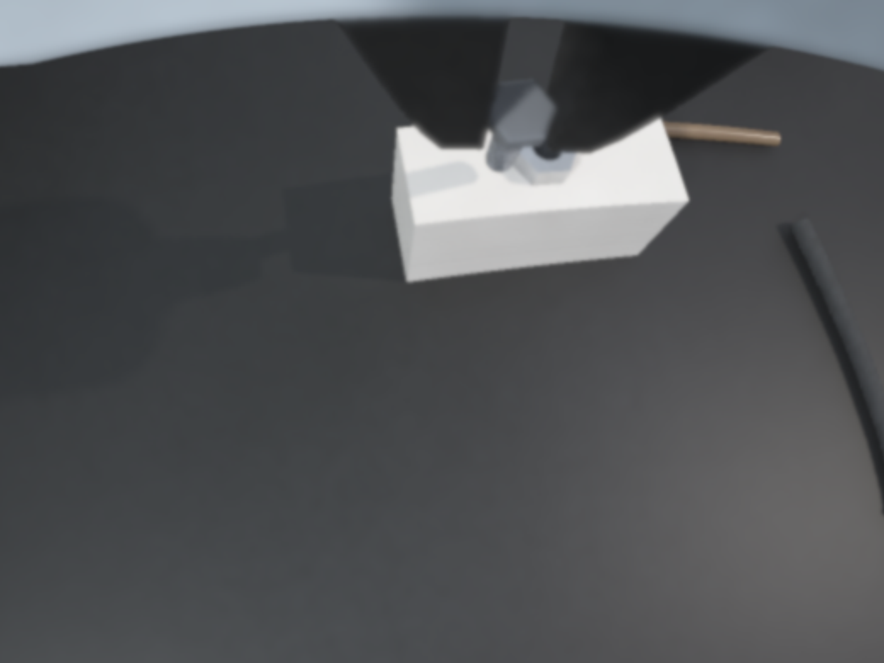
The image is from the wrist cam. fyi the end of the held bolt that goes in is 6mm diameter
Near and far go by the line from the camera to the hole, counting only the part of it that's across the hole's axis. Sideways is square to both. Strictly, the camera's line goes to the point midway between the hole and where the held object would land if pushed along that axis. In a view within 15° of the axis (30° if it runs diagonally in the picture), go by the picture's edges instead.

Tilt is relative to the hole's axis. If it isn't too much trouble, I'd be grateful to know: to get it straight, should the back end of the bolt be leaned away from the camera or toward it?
Away

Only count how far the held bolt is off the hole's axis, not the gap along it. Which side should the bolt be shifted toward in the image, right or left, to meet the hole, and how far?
Right, 8.4 mm

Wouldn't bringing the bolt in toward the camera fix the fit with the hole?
No

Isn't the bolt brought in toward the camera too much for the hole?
Yes

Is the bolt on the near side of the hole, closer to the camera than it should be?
Yes
